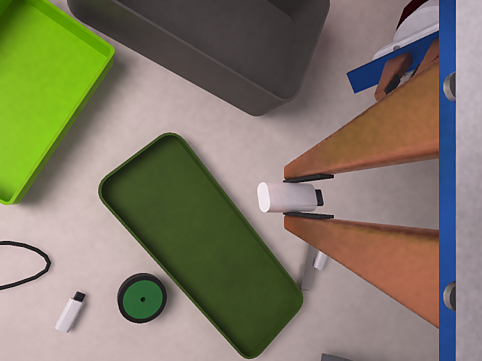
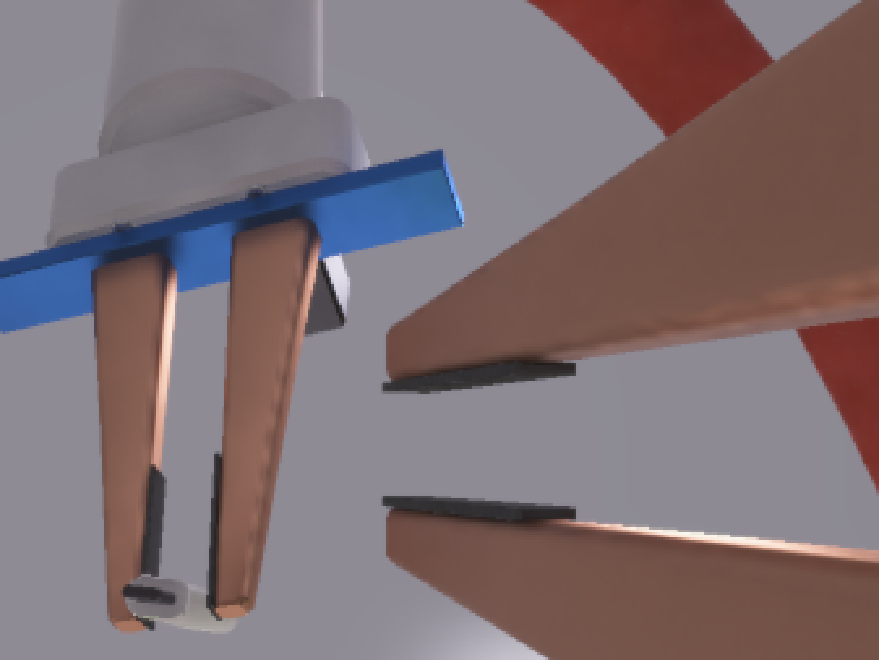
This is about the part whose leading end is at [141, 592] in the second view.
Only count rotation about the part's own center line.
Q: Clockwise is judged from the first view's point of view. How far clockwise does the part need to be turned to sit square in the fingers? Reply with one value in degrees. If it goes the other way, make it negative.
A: 14
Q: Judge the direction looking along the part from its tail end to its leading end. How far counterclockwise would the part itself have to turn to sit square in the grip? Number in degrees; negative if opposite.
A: -14
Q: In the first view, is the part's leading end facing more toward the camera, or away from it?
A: away
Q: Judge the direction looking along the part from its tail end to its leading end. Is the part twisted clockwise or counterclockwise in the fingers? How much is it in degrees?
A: 14 deg counterclockwise
